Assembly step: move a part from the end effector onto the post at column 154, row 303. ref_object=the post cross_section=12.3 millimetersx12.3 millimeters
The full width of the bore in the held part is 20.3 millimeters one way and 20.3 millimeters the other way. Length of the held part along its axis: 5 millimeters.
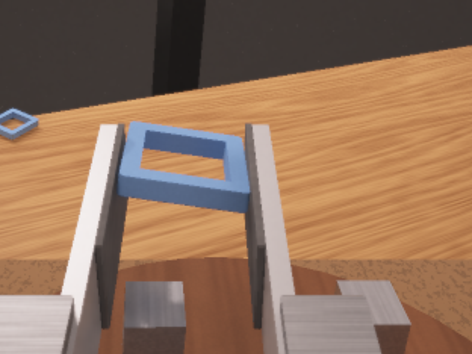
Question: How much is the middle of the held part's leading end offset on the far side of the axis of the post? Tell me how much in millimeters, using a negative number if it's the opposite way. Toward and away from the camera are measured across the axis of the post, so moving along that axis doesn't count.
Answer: 24

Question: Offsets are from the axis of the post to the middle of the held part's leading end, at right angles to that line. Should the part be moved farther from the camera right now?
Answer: No

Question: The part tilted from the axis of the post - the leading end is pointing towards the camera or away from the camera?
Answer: Towards

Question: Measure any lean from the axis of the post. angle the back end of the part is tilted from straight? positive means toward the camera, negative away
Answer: -7°

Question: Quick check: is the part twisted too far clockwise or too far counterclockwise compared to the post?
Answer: clockwise

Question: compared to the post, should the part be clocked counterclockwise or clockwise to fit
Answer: counterclockwise

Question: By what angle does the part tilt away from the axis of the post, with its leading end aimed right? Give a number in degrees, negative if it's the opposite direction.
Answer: -5

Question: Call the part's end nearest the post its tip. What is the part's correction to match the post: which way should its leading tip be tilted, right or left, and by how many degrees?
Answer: Right, 5 degrees

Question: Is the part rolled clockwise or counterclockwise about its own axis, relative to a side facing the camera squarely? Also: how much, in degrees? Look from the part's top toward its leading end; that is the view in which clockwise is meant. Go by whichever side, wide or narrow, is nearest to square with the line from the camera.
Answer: Counterclockwise, 4 degrees

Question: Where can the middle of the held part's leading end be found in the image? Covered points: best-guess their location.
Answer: (182, 173)

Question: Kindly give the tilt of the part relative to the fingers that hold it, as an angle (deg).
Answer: 103 degrees

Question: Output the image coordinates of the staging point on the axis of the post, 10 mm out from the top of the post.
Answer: (157, 264)

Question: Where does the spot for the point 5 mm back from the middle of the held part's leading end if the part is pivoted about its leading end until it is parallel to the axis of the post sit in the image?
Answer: (184, 155)

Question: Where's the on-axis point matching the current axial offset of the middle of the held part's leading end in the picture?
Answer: (159, 242)

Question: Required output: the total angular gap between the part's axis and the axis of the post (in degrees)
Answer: 8 degrees
